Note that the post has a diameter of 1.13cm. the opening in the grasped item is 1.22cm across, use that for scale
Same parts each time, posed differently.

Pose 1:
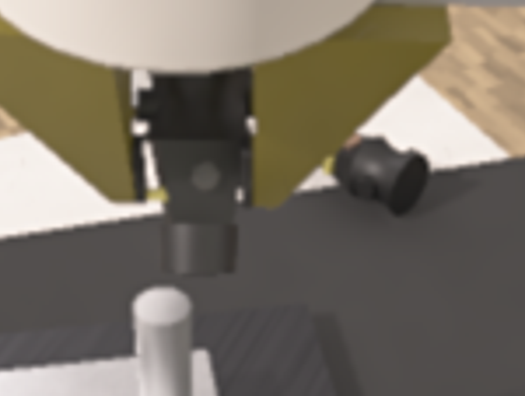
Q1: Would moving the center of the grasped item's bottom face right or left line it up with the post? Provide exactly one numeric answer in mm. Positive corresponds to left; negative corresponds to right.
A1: 7.5

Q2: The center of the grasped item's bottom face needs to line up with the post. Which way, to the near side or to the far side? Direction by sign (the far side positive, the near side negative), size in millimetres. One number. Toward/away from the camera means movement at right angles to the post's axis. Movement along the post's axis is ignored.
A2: -2.4

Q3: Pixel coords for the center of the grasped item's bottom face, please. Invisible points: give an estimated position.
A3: [198, 272]

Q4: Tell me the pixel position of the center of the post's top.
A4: [162, 306]

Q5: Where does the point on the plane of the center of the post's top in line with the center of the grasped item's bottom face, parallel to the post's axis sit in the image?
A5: [198, 297]

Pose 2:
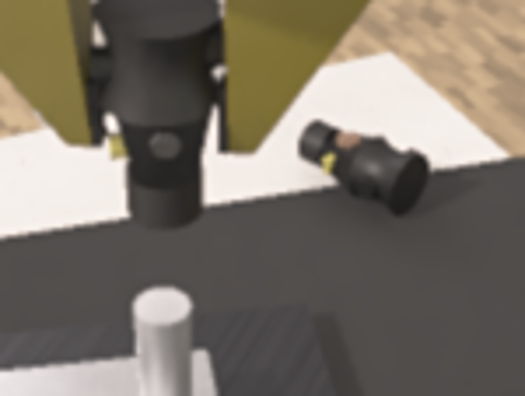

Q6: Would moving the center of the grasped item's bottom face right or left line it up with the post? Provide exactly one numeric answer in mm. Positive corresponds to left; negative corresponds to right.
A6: 1.7

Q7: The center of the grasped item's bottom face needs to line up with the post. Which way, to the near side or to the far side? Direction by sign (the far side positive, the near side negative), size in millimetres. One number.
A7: -9.1

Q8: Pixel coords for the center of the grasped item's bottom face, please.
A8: [165, 208]

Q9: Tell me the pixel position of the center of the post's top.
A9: [162, 306]

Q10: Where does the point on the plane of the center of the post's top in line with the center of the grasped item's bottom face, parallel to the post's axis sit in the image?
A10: [168, 277]

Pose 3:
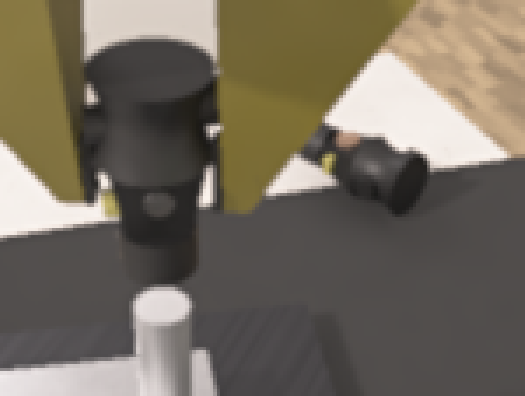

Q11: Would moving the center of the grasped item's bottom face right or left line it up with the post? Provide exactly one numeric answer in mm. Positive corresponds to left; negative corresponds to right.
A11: 0.0

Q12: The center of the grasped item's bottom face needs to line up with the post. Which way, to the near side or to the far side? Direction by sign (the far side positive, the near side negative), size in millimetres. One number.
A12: 0.0

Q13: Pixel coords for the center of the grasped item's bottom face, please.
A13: [159, 263]

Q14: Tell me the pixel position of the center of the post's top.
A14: [162, 306]

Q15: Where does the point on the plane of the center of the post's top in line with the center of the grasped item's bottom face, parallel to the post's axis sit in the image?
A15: [162, 306]

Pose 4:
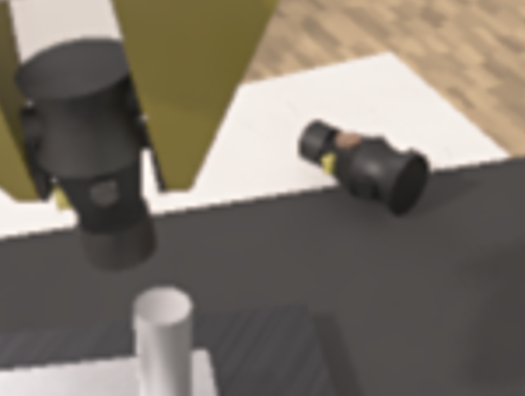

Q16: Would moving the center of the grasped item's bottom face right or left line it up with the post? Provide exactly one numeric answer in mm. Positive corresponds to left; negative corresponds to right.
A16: -7.6

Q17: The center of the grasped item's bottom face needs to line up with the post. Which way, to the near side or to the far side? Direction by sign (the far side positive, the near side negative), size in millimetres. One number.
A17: -13.5

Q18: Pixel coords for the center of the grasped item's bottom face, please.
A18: [121, 249]

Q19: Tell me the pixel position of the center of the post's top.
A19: [162, 306]

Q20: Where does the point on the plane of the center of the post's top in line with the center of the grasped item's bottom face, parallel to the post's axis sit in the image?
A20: [122, 267]

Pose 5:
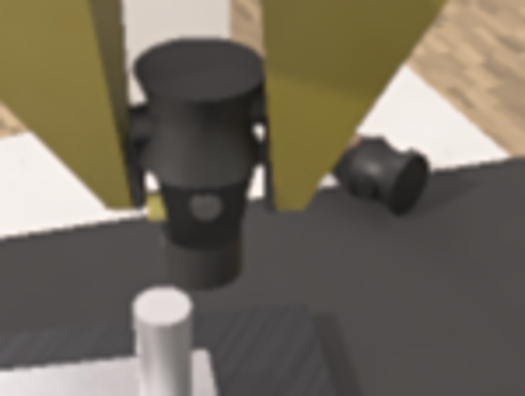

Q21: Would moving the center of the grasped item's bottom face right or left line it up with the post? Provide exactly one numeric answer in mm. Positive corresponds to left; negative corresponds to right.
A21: 8.3

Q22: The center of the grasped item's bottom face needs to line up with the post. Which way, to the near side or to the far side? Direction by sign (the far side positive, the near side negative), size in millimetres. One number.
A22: 3.9

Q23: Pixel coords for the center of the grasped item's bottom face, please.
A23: [203, 266]

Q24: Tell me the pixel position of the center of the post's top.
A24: [162, 306]

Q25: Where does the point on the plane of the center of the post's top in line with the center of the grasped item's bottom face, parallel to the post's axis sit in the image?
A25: [204, 317]

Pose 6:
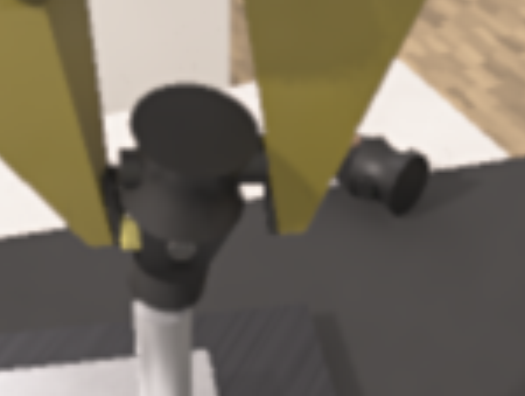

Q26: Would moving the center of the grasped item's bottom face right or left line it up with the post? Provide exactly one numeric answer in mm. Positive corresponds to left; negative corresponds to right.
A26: 1.0

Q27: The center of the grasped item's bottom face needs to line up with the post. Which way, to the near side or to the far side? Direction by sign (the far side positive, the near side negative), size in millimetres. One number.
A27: -1.0

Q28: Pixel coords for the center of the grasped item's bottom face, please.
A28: [166, 283]

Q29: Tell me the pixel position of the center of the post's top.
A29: [162, 306]

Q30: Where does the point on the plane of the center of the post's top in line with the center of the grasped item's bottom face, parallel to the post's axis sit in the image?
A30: [167, 302]

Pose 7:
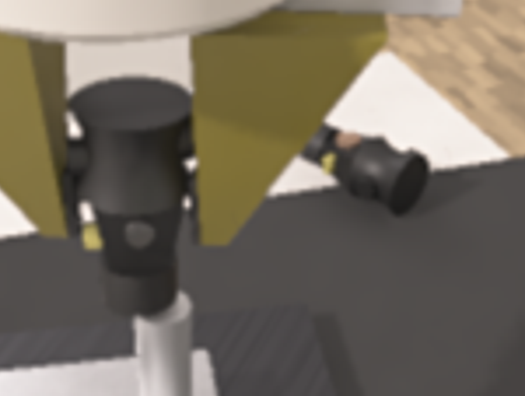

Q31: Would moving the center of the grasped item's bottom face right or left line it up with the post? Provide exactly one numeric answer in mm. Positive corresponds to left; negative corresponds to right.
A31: -4.3

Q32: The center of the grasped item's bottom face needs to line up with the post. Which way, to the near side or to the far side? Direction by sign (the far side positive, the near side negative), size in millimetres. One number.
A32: -1.8

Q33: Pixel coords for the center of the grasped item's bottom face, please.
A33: [140, 296]

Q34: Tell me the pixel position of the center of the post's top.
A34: [162, 306]

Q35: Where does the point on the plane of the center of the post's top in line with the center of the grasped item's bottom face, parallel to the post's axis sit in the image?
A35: [140, 301]

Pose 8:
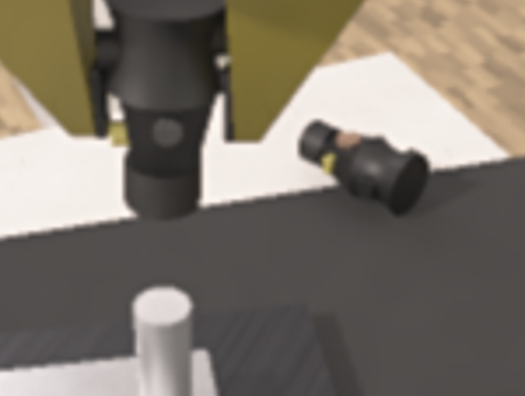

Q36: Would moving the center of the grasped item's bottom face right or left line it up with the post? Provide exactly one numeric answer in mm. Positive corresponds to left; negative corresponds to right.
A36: 1.2

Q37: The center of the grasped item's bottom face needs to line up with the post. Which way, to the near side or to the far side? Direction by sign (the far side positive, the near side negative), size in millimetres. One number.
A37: -9.0

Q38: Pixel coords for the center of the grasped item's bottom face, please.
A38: [162, 200]

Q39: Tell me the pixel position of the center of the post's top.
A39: [162, 306]

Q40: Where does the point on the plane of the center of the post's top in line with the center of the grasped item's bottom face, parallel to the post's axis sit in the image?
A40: [166, 278]
